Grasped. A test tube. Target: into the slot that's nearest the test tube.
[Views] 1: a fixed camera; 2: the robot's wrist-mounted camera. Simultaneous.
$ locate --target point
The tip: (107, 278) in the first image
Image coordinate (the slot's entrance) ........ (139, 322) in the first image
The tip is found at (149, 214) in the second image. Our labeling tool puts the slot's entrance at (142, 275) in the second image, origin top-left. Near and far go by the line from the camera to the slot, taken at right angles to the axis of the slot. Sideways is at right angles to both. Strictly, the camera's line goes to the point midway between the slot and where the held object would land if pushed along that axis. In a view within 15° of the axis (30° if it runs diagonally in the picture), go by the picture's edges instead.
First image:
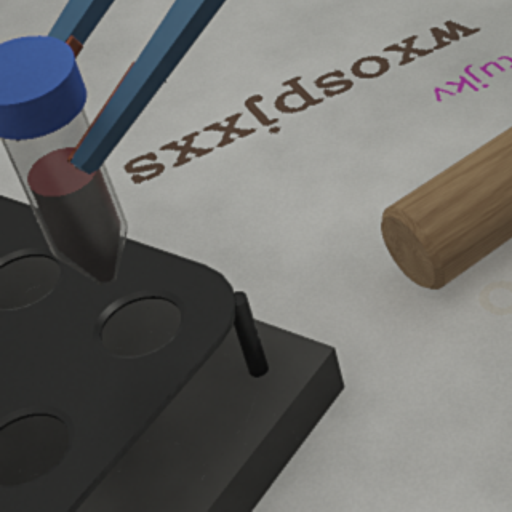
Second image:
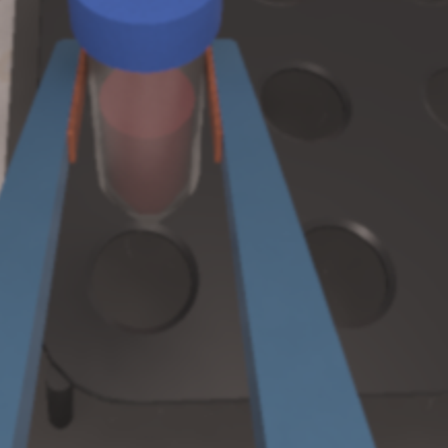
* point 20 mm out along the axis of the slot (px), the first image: (116, 261)
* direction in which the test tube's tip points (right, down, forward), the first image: [0.04, 0.72, 0.69]
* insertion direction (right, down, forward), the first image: [0.08, 0.78, 0.62]
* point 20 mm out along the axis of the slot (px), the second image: (149, 229)
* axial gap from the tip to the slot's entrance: 17.9 mm
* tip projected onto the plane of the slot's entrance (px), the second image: (142, 256)
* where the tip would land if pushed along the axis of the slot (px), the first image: (128, 333)
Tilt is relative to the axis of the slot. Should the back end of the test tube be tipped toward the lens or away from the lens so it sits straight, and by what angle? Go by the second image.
Toward the lens, 2.6°
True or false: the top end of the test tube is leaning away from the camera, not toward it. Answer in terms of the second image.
True
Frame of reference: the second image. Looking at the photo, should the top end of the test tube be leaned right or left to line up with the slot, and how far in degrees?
Right, 5.0°
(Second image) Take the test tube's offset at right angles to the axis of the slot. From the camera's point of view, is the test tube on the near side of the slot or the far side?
The far side.
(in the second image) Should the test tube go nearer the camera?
Yes
